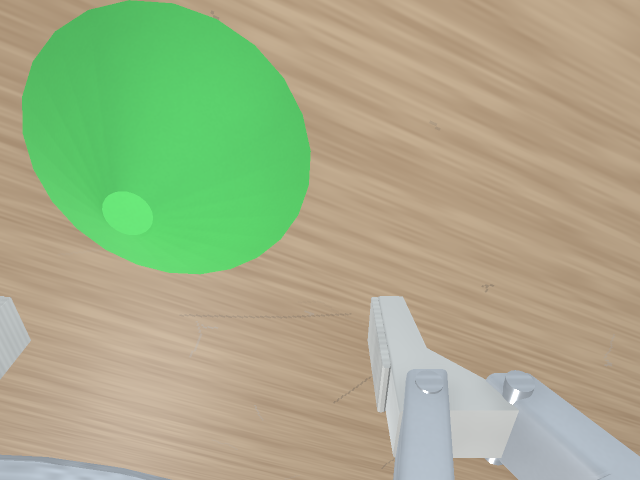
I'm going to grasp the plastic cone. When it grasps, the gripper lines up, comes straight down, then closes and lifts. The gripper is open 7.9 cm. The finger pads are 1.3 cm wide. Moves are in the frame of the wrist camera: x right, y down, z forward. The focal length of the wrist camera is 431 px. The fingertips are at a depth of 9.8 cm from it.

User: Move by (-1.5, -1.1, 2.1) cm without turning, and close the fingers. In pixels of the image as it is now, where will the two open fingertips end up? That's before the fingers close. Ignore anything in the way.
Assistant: (18, 265) and (304, 265)

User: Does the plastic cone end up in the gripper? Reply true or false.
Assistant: false
